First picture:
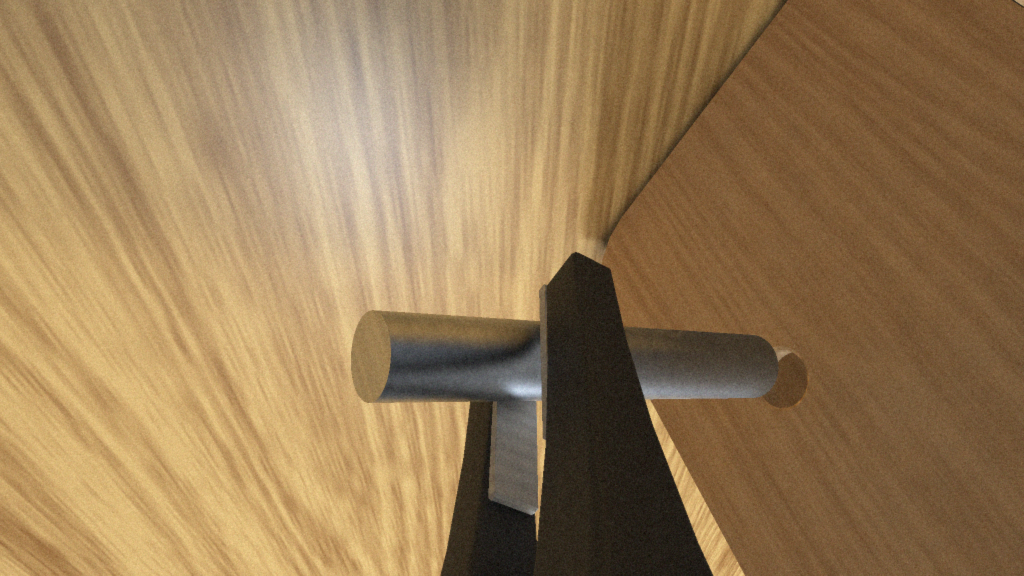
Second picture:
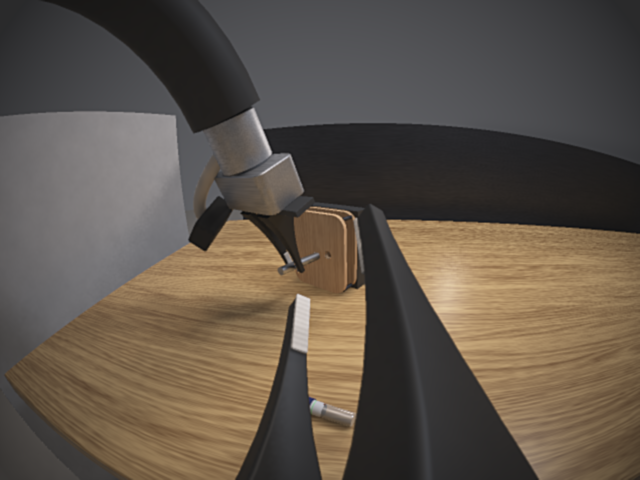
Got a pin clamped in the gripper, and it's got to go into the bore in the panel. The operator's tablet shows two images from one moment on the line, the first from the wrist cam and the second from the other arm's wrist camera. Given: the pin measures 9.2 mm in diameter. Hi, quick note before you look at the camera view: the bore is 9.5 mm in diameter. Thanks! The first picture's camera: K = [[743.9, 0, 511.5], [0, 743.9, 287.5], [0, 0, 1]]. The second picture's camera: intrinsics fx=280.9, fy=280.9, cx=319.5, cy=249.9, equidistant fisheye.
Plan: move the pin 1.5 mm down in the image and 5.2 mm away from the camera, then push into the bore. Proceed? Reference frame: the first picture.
No. Tilt the pin's rear end 3 degrees up in the image, pivoting on its leading end. Then make that move, and slide it straight in.
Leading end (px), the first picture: (751, 366)
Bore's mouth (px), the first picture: (779, 378)
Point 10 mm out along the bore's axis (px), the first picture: (740, 374)
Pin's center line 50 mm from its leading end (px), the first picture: (460, 358)
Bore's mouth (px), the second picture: (327, 255)
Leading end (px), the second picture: (316, 256)
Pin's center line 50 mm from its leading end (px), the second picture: (287, 268)
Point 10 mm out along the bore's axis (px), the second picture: (322, 257)
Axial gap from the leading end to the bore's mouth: 14.5 mm
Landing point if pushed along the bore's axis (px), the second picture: (324, 252)
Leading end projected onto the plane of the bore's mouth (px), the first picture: (809, 372)
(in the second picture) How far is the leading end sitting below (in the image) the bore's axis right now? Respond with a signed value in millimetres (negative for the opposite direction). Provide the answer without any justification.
-4.6
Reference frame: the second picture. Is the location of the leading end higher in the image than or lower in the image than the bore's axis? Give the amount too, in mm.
Higher, 4.6 mm
